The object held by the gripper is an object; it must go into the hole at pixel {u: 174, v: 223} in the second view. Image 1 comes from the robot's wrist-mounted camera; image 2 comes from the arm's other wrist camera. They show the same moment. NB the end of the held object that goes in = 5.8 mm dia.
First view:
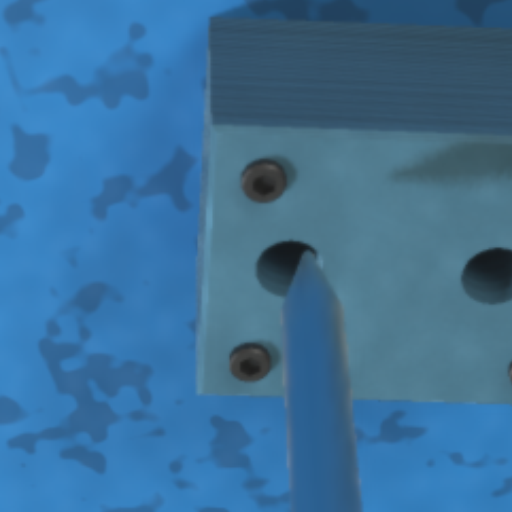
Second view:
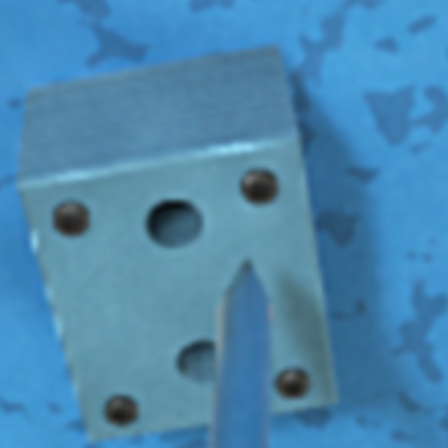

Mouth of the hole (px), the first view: (289, 269)
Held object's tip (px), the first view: (307, 254)
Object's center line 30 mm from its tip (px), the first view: (324, 479)
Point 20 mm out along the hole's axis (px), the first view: (299, 386)
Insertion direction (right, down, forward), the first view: [0.00, -0.59, 0.81]
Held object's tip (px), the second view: (247, 262)
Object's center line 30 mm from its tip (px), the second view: (239, 438)
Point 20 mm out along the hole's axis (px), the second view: (180, 323)
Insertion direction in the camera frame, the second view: [0.00, -0.59, 0.81]
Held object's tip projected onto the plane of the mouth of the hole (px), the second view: (241, 217)
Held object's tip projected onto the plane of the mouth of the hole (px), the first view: (302, 203)
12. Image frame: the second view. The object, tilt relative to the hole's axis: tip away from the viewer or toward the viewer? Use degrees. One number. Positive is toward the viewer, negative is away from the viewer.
0
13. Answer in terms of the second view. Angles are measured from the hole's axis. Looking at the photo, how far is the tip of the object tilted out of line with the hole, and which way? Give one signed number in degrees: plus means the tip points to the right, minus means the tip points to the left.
6°
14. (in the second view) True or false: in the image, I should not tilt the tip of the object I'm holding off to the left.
False
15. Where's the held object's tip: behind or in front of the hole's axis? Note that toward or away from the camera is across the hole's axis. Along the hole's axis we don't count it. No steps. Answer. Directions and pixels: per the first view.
In front
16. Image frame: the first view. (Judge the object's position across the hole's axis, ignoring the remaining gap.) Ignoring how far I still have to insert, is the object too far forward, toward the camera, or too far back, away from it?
It's too far forward.
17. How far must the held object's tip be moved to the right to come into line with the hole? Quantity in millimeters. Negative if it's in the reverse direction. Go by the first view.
-2
